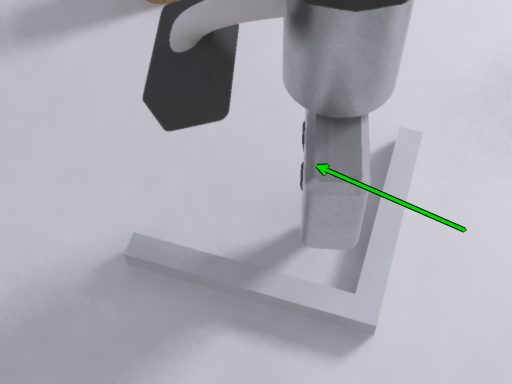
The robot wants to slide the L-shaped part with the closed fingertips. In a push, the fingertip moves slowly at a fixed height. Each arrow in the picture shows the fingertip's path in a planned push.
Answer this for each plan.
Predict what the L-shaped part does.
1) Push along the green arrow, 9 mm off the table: It slides, and turns counterclockwise by about 35° (seen from above).
